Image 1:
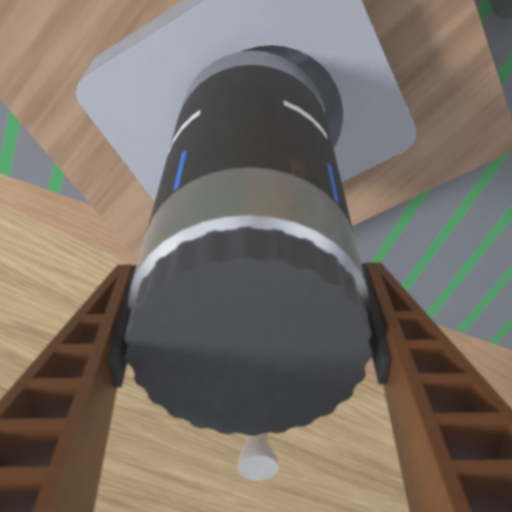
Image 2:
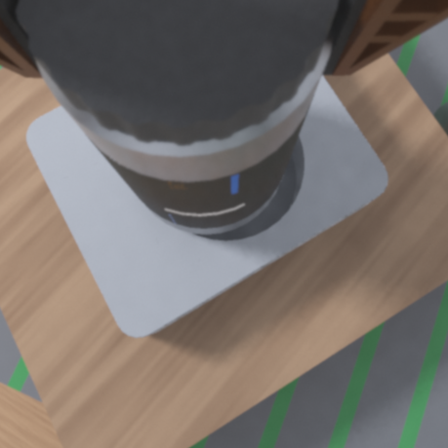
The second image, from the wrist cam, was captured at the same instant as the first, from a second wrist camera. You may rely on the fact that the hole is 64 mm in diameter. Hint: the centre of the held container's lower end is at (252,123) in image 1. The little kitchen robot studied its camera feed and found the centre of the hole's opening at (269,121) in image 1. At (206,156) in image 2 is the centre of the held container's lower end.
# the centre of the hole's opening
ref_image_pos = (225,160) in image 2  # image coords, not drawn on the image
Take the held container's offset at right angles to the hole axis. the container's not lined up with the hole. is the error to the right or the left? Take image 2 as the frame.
to the left
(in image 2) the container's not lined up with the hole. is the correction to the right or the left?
to the right
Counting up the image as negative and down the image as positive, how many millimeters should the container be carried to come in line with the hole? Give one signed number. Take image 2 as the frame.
+0.7 mm
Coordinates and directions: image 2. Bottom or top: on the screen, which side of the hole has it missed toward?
top
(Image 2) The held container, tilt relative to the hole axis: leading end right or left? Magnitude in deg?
right, 0.9°
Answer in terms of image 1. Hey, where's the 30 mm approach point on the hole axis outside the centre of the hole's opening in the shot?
(272,150)
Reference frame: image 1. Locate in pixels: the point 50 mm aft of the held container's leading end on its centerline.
(251,178)
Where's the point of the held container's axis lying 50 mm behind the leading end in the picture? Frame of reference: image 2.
(200,119)
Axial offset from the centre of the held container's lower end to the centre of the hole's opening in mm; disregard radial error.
4.4 mm
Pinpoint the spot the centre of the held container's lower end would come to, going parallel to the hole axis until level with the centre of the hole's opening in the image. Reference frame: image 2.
(207,159)
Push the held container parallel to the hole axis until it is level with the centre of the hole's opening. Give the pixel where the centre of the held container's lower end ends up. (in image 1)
(252,119)
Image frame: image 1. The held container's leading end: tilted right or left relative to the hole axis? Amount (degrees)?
right, 0.9°
